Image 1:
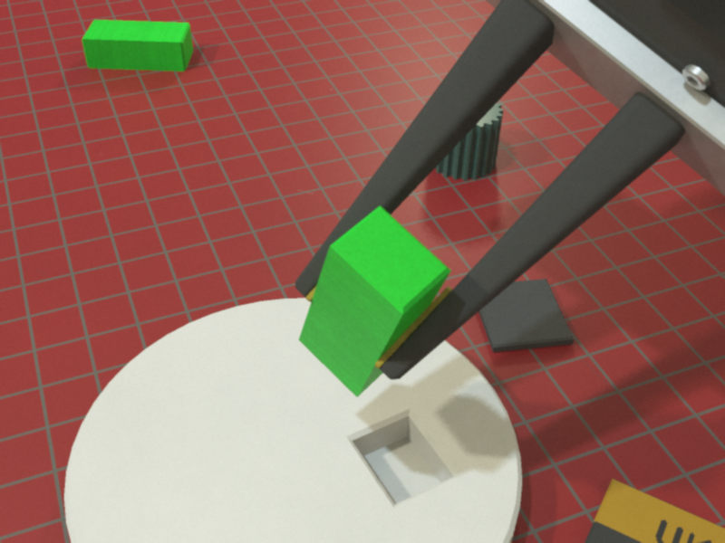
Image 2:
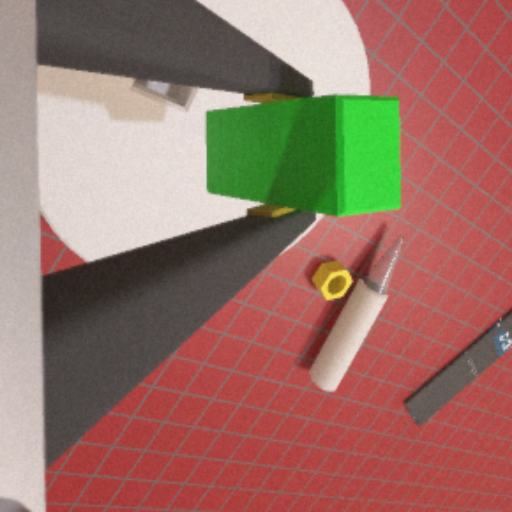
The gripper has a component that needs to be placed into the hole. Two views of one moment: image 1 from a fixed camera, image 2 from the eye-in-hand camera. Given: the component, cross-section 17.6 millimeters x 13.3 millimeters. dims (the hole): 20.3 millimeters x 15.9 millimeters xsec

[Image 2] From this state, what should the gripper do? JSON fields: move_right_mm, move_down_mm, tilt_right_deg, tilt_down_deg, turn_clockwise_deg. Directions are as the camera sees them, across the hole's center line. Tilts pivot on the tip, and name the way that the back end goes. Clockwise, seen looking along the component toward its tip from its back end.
{"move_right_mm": -3.2, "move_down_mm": -13.4, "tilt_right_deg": -10, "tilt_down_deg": 19, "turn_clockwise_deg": 20}
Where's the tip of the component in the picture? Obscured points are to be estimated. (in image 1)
(348, 350)
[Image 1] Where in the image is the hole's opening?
(402, 455)
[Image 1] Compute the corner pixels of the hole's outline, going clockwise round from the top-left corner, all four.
(352, 437), (408, 413), (454, 473), (395, 501)
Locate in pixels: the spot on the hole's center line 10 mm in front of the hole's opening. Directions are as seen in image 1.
(404, 428)
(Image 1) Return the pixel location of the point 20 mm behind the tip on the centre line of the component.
(367, 310)
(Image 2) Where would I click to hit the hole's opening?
(175, 63)
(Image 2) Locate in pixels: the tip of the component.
(230, 151)
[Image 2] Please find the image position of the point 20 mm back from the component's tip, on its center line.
(285, 152)
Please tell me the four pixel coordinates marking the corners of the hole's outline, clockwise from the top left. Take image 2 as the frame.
(165, 15), (217, 41), (185, 108), (132, 87)
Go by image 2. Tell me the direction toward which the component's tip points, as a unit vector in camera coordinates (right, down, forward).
[-0.51, 0.01, 0.86]
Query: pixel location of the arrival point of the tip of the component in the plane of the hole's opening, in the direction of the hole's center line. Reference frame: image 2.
(189, 110)
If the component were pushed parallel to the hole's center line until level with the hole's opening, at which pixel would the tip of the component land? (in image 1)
(347, 439)
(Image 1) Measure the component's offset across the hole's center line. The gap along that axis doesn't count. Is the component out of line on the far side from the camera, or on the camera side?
On the far side from the camera, 3.9 mm.
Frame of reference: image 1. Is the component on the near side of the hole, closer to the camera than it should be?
No
